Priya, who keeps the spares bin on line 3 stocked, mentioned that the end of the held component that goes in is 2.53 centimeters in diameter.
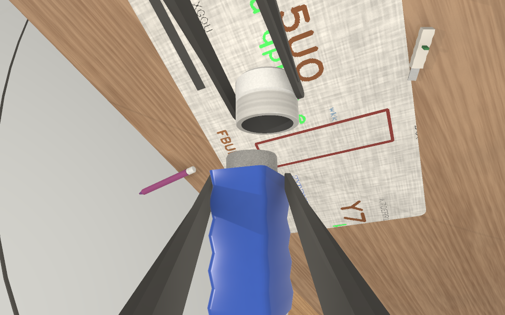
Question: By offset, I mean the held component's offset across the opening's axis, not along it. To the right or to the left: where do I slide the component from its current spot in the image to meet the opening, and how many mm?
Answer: To the right, 8.2 mm
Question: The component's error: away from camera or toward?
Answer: Away from the camera.
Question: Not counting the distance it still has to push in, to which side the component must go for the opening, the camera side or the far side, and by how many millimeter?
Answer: To the camera side, 4.2 mm.
